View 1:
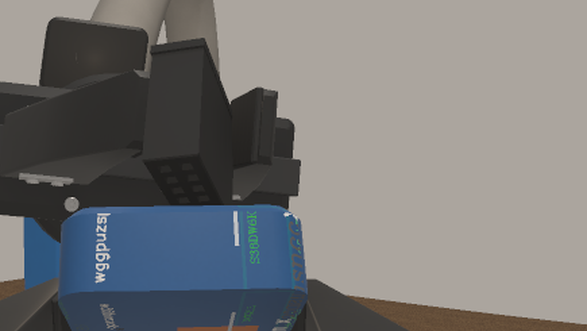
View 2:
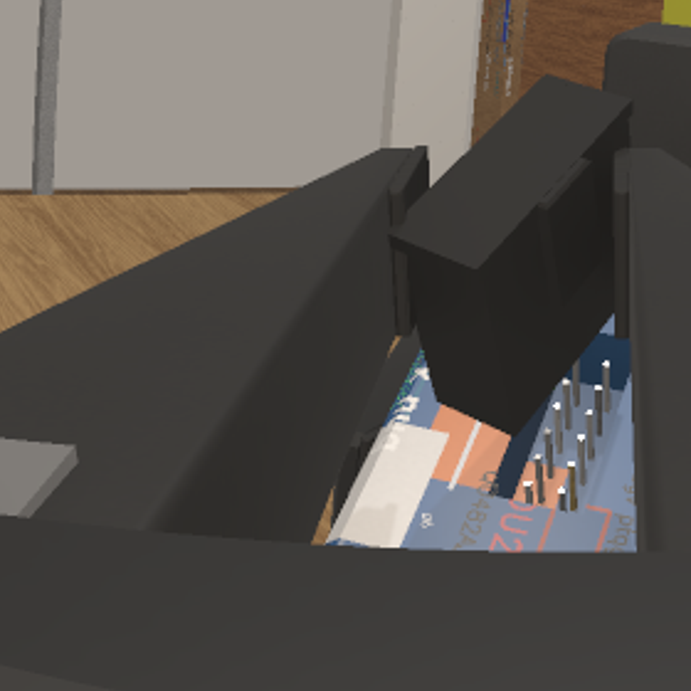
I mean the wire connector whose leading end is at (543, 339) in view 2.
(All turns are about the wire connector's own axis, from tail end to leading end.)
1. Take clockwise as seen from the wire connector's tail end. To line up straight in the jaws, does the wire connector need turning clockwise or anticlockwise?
Anticlockwise
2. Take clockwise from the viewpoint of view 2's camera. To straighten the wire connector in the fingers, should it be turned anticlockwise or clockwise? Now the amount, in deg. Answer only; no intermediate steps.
31° anticlockwise
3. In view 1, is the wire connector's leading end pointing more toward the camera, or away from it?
Toward
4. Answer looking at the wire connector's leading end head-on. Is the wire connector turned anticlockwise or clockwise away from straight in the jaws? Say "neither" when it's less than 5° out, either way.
Anticlockwise
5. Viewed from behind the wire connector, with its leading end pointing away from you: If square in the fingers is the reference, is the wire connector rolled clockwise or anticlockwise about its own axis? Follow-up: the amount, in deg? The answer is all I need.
31° clockwise
